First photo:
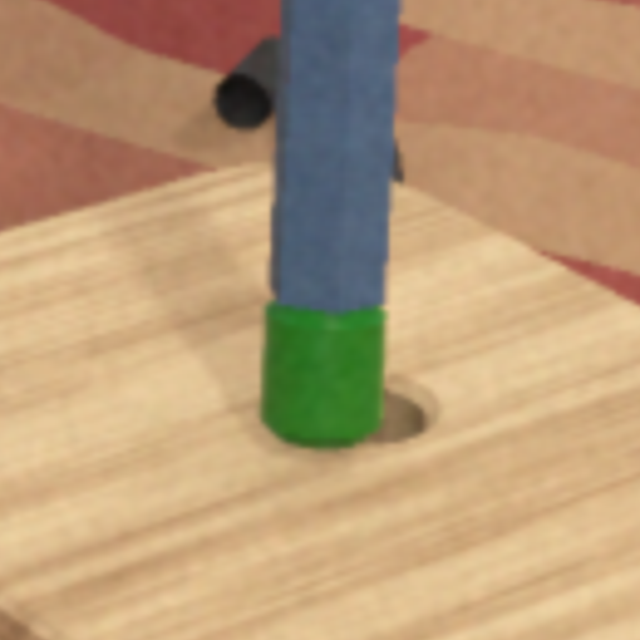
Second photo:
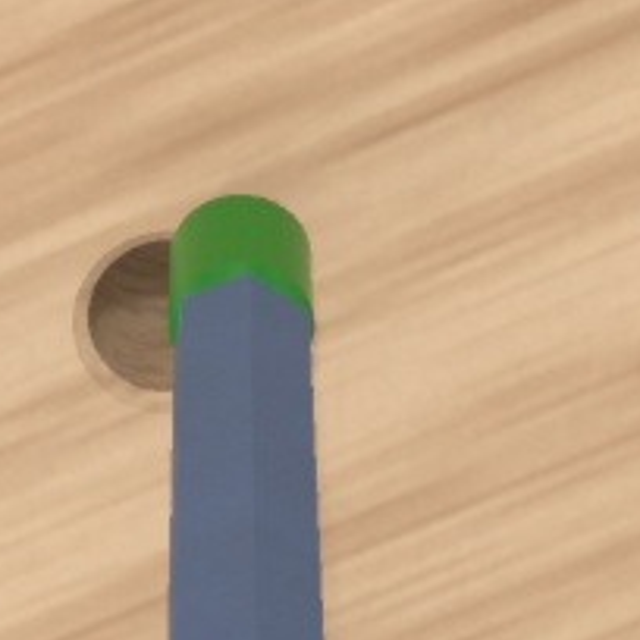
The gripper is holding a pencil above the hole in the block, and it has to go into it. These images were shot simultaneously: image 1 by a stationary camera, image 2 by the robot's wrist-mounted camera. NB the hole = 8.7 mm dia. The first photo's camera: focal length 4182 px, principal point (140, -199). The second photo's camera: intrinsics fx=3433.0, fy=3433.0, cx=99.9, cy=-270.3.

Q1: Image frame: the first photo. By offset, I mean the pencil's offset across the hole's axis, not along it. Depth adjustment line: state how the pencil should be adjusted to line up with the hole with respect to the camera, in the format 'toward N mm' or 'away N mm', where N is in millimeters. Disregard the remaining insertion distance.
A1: away 5.4 mm

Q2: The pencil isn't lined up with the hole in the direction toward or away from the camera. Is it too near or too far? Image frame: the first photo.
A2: Too near

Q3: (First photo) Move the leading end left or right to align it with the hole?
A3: right

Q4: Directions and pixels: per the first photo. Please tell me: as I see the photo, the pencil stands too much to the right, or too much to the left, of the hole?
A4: Too much to the left

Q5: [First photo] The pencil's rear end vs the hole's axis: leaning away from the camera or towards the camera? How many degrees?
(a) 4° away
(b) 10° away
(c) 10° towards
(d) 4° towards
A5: b

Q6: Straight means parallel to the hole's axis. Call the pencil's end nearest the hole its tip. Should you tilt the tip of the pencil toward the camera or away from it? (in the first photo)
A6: away
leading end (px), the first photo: (320, 435)
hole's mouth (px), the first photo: (356, 405)
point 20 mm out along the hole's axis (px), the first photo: (374, 105)
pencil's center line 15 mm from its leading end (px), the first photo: (331, 193)
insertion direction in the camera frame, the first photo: [-0.04, 0.94, 0.33]
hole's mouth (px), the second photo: (169, 322)
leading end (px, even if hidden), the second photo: (240, 246)
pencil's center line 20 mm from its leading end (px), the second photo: (242, 465)
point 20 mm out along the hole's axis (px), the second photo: (182, 488)
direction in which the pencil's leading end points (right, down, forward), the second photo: [0.03, -0.38, 0.92]
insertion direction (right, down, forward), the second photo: [-0.01, -0.22, 0.97]
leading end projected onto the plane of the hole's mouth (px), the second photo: (240, 241)
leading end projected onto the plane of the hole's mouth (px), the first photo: (319, 444)

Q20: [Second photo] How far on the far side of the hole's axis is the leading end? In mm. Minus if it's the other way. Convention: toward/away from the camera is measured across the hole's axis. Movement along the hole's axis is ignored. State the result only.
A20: -4.1

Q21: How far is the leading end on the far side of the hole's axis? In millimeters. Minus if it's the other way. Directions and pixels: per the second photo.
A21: -4.1
